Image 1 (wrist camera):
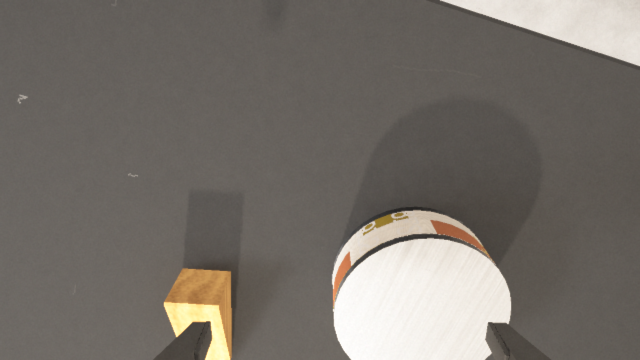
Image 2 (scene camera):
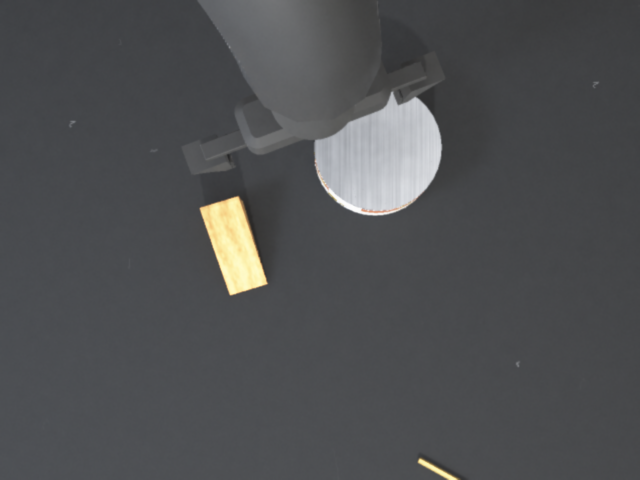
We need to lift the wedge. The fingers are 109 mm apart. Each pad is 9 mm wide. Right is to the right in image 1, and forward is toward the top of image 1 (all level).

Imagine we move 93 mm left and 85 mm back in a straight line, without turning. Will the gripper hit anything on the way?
No
